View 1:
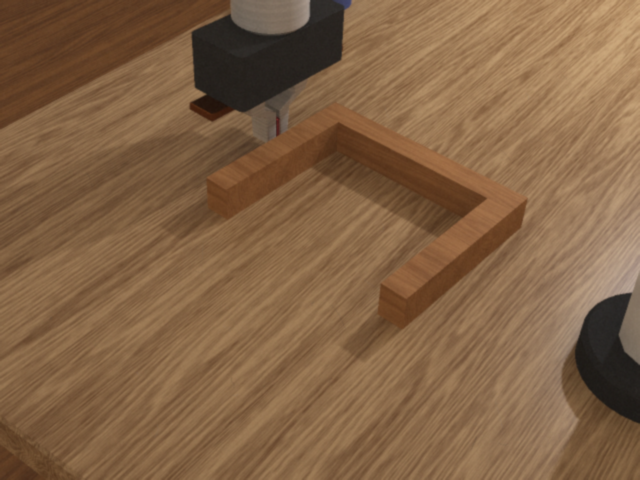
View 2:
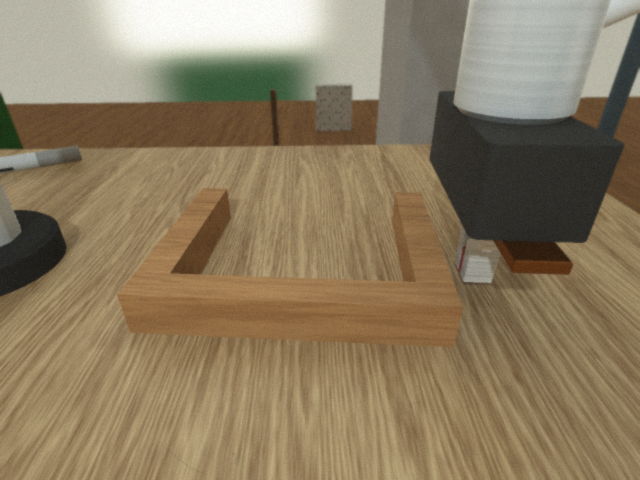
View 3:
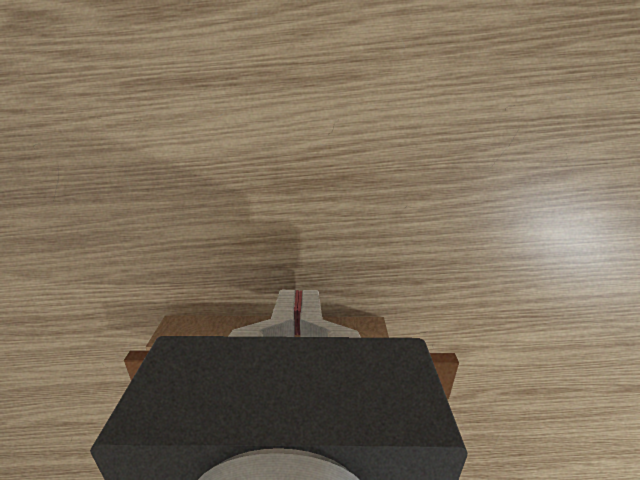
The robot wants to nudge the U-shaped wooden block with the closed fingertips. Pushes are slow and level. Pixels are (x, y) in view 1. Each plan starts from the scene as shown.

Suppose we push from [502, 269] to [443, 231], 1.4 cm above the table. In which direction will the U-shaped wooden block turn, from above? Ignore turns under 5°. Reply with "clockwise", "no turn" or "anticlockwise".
no turn

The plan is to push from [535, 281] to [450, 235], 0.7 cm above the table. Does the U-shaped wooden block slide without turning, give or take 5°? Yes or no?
Yes

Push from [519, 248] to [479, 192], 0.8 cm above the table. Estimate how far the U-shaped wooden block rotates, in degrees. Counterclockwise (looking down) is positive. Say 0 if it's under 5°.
15

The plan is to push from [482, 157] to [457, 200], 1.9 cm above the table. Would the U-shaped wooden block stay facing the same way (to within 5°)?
No

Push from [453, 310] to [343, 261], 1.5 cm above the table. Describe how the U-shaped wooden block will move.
It slides, and turns clockwise by about 20° (seen from above).

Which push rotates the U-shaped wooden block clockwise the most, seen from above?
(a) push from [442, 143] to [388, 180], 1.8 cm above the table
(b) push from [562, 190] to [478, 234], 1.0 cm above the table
(b)

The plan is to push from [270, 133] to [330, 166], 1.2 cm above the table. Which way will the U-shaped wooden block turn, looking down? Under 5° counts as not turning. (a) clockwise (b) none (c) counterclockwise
b

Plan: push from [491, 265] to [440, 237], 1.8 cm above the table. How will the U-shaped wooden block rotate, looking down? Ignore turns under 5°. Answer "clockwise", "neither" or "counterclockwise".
neither
